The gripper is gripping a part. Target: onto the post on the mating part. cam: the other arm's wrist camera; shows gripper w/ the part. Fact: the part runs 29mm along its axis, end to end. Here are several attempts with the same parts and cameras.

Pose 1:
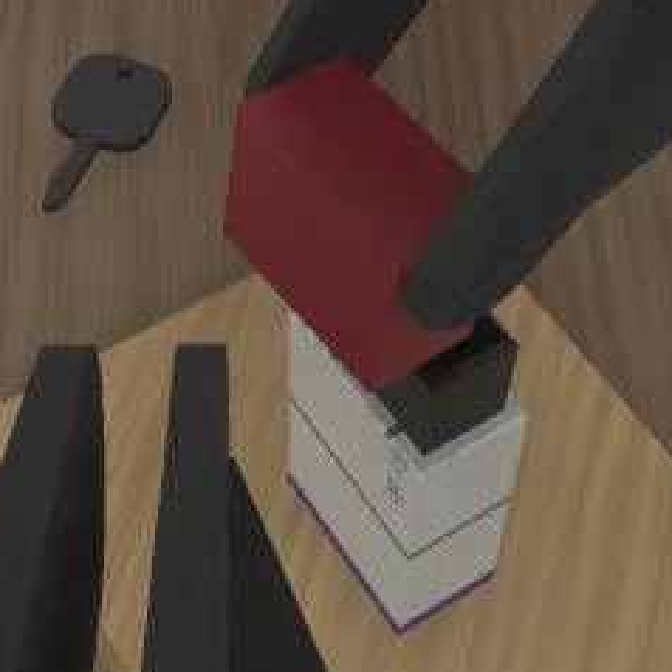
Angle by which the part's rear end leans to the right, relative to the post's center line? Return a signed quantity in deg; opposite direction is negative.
+5.4

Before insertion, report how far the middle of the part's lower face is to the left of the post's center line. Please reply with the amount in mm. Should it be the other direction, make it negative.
+10.6

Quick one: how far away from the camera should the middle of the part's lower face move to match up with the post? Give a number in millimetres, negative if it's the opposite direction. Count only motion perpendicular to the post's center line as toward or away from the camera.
+4.5

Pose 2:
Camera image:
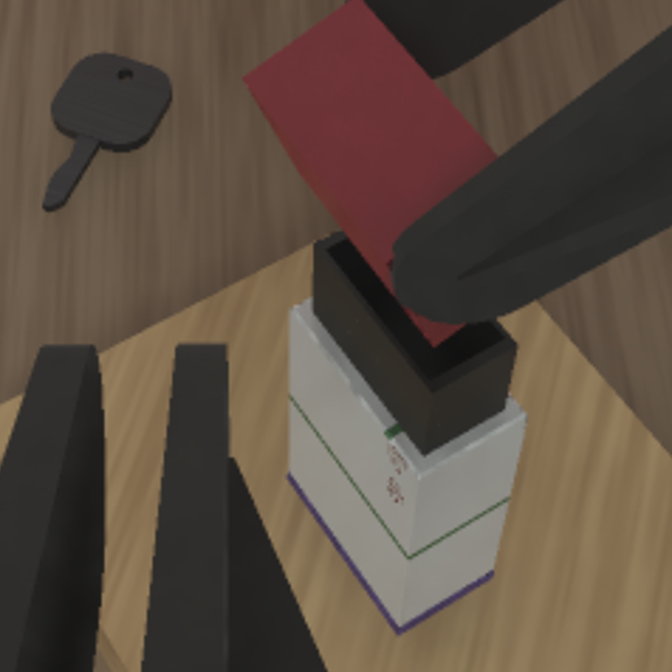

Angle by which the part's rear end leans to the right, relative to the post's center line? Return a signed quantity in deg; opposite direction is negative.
-14.9

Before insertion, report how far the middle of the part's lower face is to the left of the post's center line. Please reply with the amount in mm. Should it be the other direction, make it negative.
+0.4

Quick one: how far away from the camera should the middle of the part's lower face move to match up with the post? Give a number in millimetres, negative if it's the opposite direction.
+2.1

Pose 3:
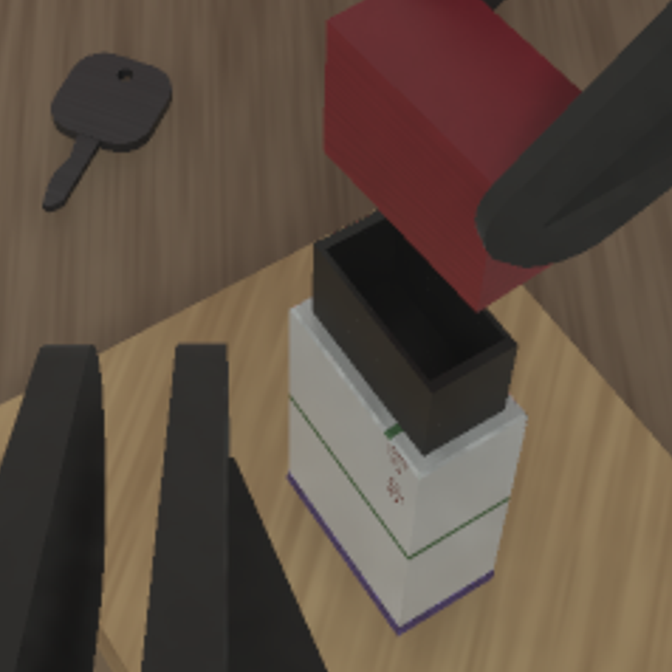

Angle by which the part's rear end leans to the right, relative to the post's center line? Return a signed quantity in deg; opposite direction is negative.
+0.1

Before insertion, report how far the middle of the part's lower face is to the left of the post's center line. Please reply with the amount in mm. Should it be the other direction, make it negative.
-3.6

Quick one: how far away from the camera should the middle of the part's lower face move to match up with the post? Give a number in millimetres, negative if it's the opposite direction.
-3.3

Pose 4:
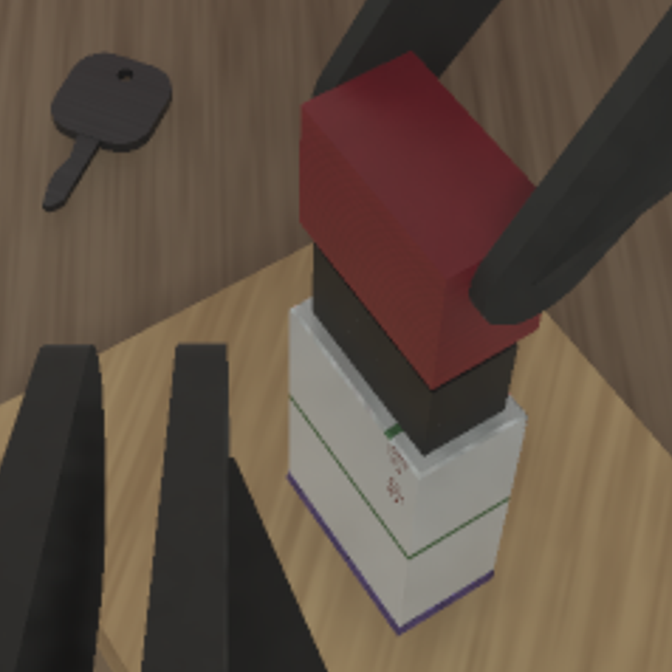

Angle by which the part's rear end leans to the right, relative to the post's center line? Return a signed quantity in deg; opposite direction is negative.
0.0

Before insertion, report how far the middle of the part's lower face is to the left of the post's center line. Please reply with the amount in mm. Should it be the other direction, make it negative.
0.0

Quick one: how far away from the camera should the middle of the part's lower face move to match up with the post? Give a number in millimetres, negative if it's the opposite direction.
0.0

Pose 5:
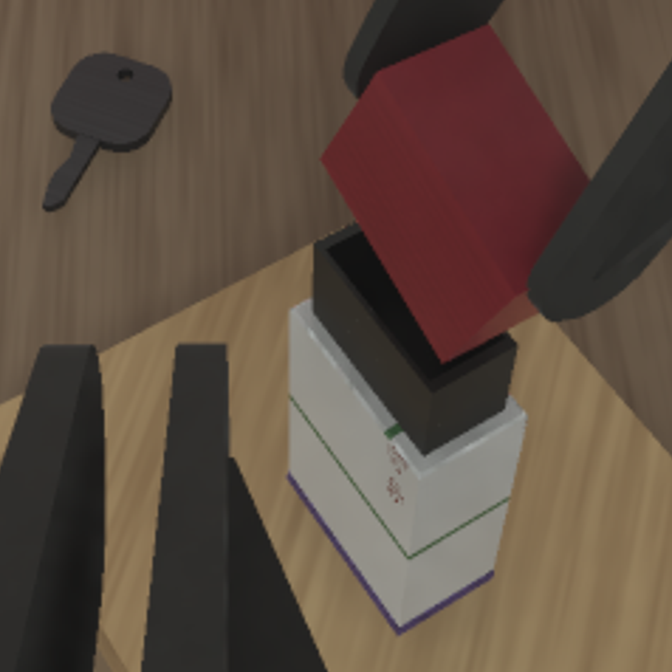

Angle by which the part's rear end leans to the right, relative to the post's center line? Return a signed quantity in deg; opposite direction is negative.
+16.5

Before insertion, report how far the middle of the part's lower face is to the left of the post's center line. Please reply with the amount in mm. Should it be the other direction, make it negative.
-1.7

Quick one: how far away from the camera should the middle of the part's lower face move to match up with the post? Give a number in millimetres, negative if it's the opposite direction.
-2.6

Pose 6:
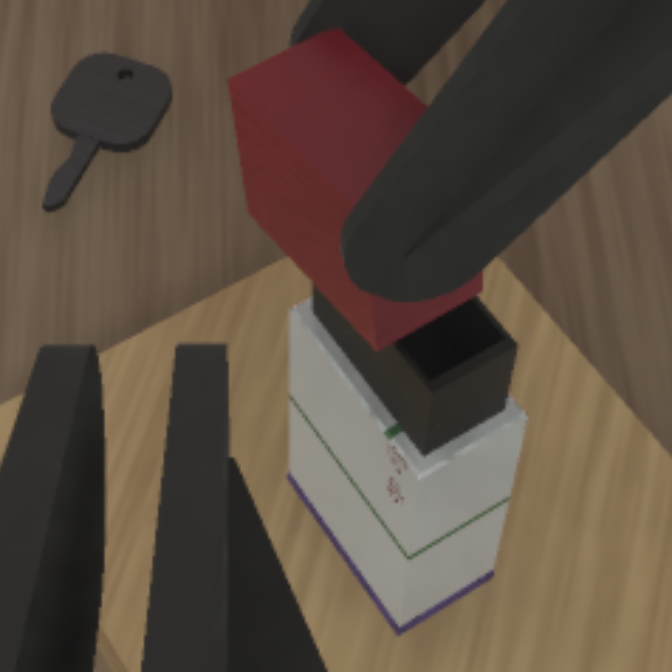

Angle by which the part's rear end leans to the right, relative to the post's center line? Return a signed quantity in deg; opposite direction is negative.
-6.3

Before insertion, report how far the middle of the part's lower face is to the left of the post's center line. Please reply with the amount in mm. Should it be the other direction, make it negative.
+8.4

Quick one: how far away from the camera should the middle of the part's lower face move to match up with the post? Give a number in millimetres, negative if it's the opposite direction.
-3.5

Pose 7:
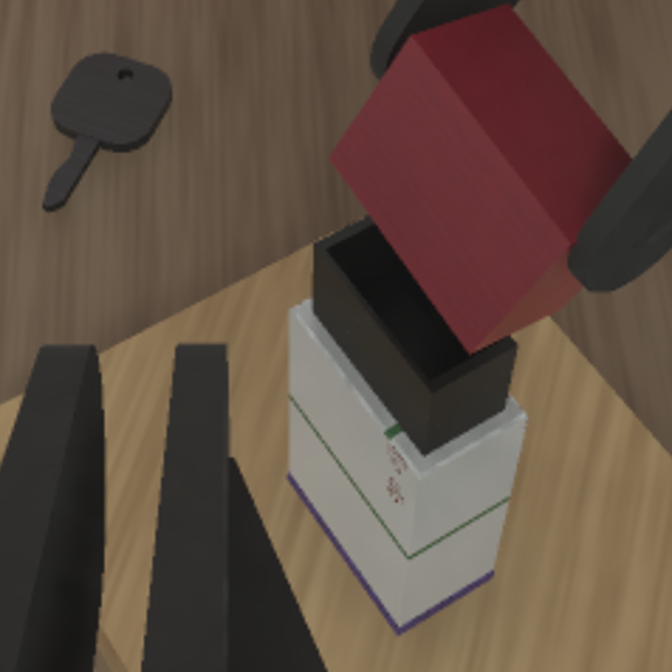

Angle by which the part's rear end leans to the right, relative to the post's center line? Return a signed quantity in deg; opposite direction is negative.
+21.5

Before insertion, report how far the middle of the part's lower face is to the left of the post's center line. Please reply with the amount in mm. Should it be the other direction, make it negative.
-3.4

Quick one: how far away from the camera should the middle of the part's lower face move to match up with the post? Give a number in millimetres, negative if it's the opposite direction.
+0.7

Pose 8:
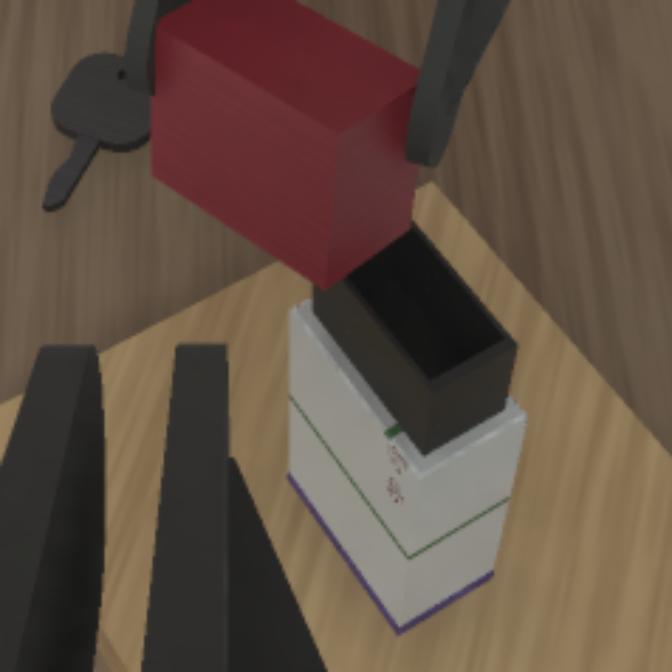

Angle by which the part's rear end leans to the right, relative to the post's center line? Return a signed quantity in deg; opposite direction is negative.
+2.2

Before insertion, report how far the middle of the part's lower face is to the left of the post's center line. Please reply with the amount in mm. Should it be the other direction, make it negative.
+21.3

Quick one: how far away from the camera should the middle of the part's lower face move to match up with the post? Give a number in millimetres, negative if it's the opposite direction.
-6.3
